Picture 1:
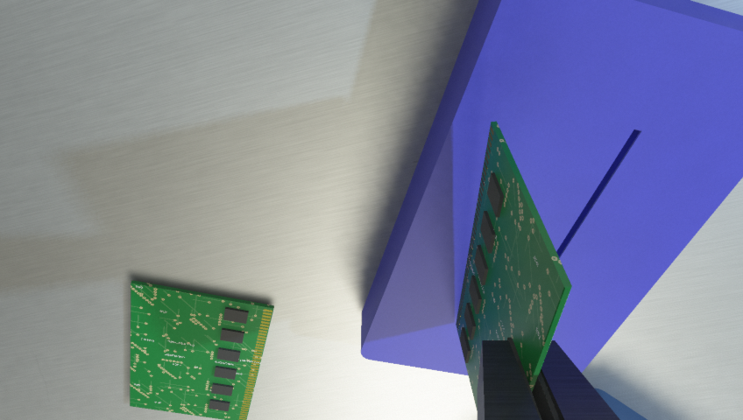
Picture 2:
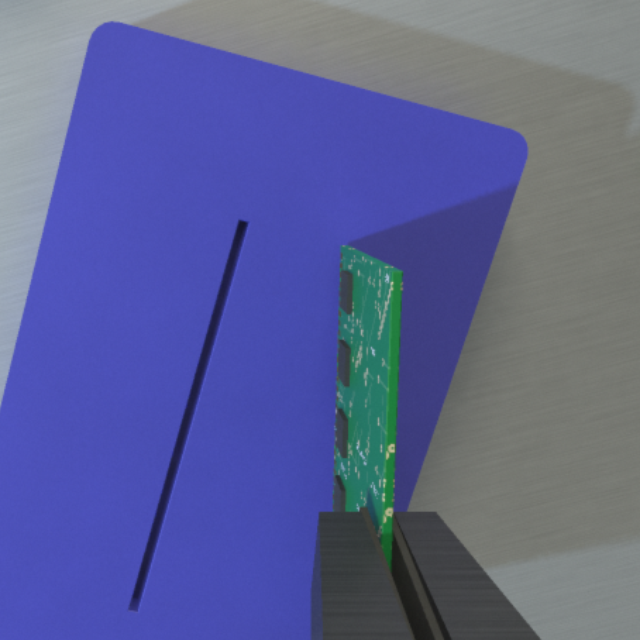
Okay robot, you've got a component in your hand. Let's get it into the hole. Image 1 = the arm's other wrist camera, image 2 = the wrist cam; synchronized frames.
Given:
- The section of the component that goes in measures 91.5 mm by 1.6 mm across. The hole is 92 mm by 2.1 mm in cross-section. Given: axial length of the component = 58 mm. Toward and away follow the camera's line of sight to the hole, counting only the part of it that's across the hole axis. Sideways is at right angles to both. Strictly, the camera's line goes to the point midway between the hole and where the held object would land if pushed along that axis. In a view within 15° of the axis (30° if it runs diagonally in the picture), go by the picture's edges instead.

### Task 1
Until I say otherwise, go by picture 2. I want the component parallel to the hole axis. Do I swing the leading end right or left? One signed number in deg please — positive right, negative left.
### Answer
-3
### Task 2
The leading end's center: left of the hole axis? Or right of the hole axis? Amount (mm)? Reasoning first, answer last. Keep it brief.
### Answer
Leading end at (337, 458), hole at (186, 424)
Gap along the axis ≈ 4.2 mm
Pushed straight in, it lands at (333, 451)
Its miss has a component of 128.3 px right
Scale that way ≈ 4.58 px/mm
Offset = 128.3 / 4.58 = 28.0 mm
Answer: 28.0 mm right
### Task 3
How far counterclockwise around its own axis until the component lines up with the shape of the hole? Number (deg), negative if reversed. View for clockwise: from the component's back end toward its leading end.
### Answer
-15
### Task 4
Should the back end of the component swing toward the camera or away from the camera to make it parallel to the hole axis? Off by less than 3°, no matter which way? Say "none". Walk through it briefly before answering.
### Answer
Leading end at (337, 458)
20 mm back along its center line: (350, 489)
If it were straight, that would be at (359, 495)
The difference has a component of 9.3 px toward the camera
At about 4.83 px/mm, that's 9.3 / 4.83 = 1.9 mm
Its back end leans asin(1.9 / 20) = 5° that way, so its leading end points away from the camera
Answer: away
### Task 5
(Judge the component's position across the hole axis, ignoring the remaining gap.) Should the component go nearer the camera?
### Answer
Yes
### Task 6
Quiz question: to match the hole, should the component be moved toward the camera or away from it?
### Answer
Toward it
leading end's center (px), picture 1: (472, 239)
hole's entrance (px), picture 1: (564, 244)
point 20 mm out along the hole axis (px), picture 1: (581, 287)
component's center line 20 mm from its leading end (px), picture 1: (487, 286)
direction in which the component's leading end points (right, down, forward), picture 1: [-0.09, -0.67, 0.73]
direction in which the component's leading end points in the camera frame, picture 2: [0.09, -0.13, 0.99]
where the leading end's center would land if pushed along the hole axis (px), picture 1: (470, 231)
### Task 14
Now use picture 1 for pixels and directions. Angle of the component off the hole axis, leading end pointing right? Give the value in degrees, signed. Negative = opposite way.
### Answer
-3
